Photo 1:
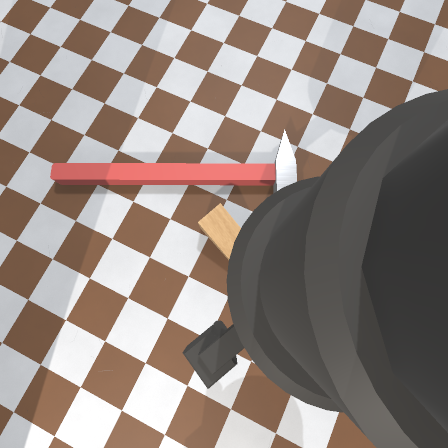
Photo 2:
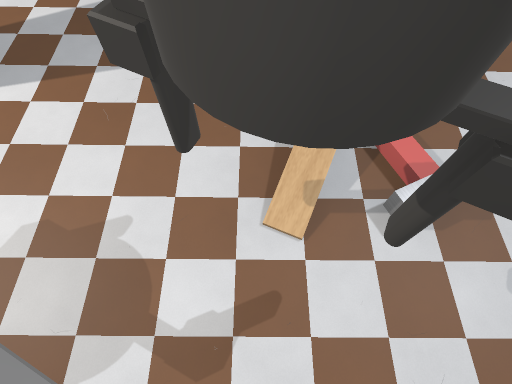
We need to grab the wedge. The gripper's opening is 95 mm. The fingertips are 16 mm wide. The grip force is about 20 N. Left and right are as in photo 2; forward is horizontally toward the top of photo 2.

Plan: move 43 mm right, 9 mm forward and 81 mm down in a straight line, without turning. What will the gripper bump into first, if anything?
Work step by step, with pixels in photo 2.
Path of the gripper's tip: (284, 182) to (333, 228)
Height above the table: 69 mm to -12 mm
After 79 mm, a finger hits the table at (252, 200).
Answer: The table
